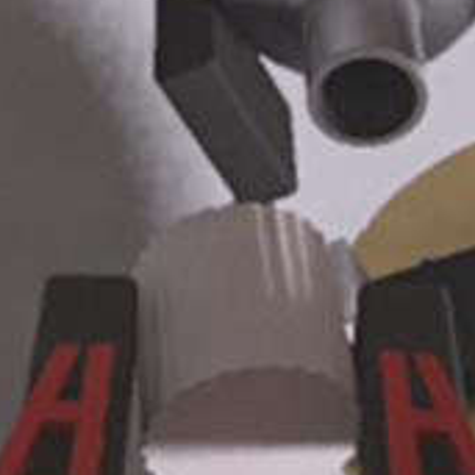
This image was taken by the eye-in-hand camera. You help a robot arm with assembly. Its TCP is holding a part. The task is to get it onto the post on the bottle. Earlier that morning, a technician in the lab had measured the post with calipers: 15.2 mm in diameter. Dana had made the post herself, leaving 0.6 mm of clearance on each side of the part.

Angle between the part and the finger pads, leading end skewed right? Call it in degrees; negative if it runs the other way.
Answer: -7
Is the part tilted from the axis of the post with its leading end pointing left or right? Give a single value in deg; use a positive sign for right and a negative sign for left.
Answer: -6
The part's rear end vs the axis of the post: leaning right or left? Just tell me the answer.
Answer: Right
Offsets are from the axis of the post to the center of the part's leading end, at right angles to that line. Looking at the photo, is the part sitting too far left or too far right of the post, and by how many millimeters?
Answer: Too far left, 15.8 mm
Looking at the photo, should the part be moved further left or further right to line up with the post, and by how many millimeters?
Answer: Further right, 15.8 mm
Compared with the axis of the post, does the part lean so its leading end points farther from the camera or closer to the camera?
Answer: Closer
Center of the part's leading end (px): (233, 273)
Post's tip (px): (367, 99)
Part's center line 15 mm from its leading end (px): (248, 394)
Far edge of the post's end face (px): (367, 149)
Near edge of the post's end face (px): (366, 47)
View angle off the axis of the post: 36°
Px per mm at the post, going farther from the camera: 6.7
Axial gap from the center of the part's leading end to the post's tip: 30.1 mm
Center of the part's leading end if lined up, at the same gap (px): (383, 269)
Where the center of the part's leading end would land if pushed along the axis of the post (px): (238, 102)
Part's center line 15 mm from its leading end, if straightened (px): (230, 381)
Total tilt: 10°
